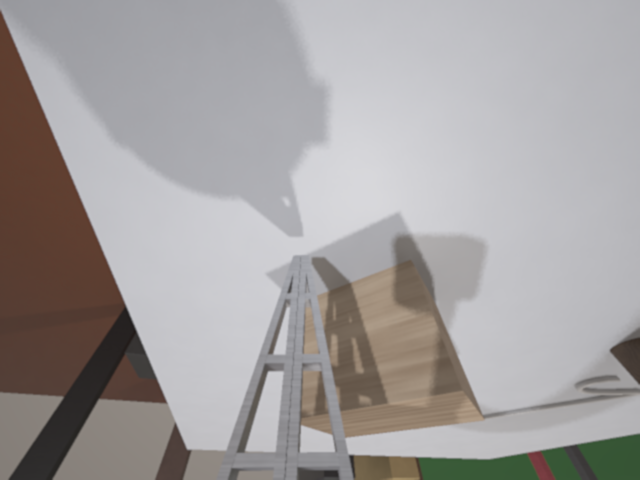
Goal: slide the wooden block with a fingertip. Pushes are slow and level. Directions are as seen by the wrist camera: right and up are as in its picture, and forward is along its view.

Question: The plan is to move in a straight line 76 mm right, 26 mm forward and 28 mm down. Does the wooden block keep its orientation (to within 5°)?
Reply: No

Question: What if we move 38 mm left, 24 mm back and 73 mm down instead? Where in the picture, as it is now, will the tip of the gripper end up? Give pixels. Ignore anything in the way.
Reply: (212, 425)

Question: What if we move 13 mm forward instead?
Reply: (303, 257)

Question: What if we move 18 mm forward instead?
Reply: (303, 257)

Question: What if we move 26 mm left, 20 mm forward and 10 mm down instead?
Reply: (262, 272)

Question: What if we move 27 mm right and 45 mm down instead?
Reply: (350, 341)

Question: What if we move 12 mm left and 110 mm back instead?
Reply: (77, 354)

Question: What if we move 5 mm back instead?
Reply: (300, 260)
